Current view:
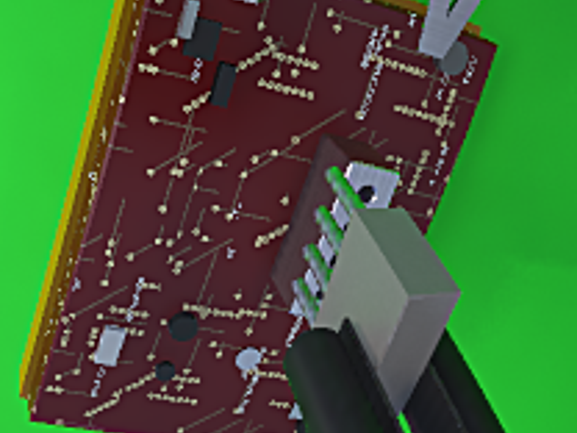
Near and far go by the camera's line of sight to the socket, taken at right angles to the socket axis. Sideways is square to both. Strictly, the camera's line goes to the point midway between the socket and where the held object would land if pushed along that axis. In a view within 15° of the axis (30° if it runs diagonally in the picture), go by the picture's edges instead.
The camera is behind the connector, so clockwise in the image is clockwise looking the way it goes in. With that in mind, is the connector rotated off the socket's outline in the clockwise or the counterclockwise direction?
It's rotated off in the counterclockwise direction.
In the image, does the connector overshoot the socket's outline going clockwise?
No.
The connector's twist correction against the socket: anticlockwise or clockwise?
The twist correction is clockwise.
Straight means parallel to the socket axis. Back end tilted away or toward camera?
away
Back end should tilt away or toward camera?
toward
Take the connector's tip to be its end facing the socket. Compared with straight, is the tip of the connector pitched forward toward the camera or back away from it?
The tip is pitched forward toward the camera.
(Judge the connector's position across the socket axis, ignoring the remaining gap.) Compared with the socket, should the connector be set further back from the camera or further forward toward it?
Further back
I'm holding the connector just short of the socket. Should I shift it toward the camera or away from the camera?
I should shift it away from the camera.
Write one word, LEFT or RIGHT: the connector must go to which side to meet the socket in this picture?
RIGHT
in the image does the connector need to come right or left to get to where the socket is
right
